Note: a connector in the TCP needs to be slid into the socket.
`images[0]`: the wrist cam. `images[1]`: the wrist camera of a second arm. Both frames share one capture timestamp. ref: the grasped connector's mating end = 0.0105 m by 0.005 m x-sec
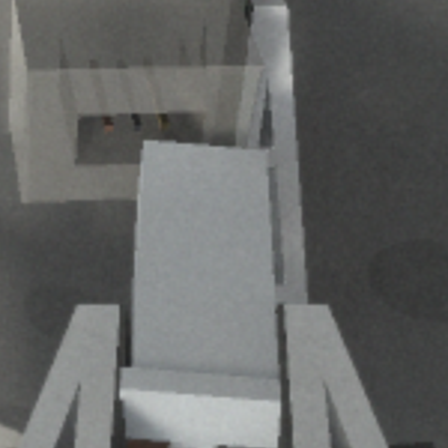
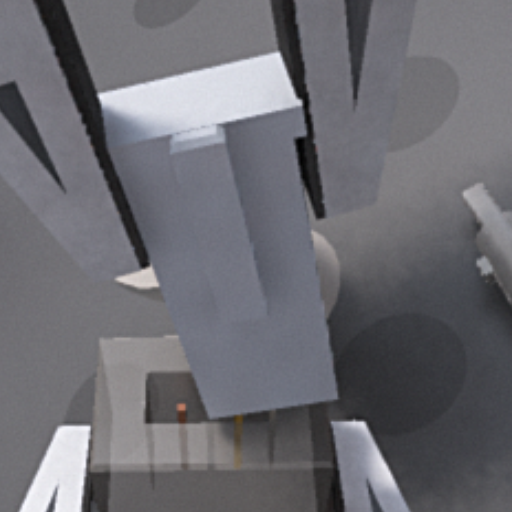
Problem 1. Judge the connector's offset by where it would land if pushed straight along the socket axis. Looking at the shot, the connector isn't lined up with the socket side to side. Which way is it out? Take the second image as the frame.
Right
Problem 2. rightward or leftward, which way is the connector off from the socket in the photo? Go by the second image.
rightward
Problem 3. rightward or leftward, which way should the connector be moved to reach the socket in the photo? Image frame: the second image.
leftward
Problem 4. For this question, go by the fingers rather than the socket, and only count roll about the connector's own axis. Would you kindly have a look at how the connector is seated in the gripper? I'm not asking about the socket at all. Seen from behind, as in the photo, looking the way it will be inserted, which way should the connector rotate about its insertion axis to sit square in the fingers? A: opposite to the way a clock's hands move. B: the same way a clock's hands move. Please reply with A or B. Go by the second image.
A
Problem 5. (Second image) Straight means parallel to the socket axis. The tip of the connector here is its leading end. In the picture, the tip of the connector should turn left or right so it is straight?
left
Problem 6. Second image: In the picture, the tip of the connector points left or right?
right
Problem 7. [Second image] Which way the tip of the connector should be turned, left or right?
It should be turned to the left.
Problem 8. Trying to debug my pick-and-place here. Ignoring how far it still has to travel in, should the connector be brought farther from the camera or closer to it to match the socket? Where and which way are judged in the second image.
Farther
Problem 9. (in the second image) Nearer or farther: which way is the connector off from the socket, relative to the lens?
Nearer
